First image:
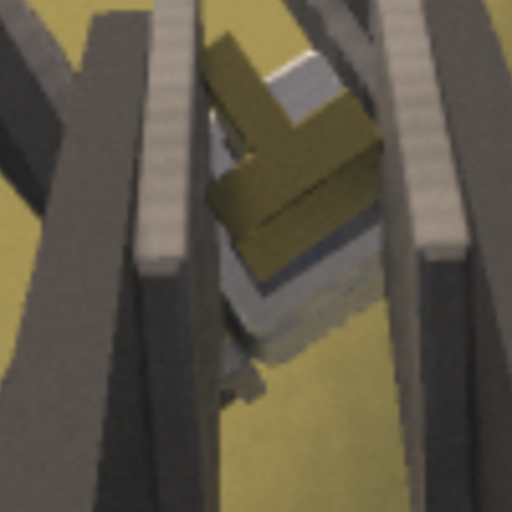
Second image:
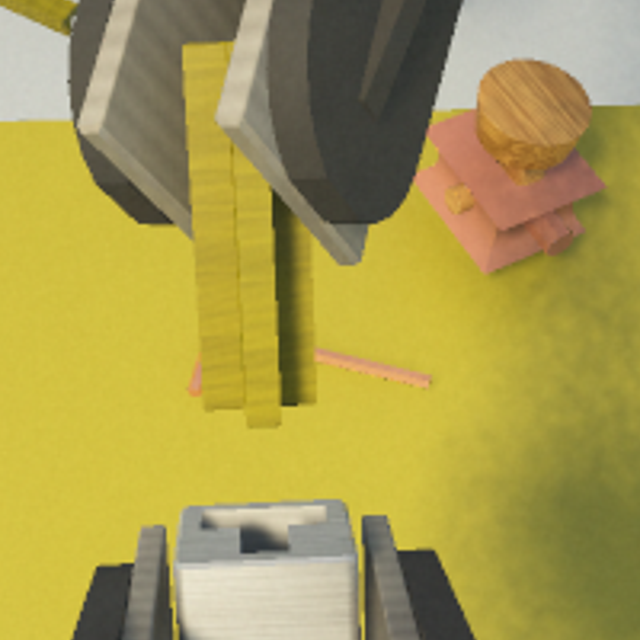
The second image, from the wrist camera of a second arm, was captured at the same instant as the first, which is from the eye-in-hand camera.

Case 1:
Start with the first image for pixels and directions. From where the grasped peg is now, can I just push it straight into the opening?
No. Roll the grasped peg 2 degrees clockwise, as seen from its tail end. Then slide it straight in.
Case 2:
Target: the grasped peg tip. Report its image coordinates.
(279, 179)
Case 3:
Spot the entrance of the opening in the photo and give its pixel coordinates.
(286, 190)
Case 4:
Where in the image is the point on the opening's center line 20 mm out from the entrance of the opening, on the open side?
(274, 156)
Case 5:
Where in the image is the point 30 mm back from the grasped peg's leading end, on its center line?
(258, 118)
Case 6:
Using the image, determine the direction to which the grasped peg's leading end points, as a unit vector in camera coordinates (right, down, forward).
[0.07, 0.30, 0.95]
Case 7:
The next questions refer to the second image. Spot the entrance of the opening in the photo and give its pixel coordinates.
(264, 529)
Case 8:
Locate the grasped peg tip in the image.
(261, 412)
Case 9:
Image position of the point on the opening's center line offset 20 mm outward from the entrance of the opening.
(253, 303)
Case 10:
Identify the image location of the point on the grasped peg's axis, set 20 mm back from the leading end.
(250, 176)
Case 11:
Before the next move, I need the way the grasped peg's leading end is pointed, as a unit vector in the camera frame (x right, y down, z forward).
[0.05, 0.96, 0.26]
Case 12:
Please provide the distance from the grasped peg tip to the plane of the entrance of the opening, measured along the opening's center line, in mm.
10 mm
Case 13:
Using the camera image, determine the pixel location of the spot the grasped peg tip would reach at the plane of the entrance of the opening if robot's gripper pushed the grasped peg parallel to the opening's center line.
(267, 528)
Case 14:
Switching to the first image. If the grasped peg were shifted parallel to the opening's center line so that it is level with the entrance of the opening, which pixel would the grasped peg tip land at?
(285, 195)
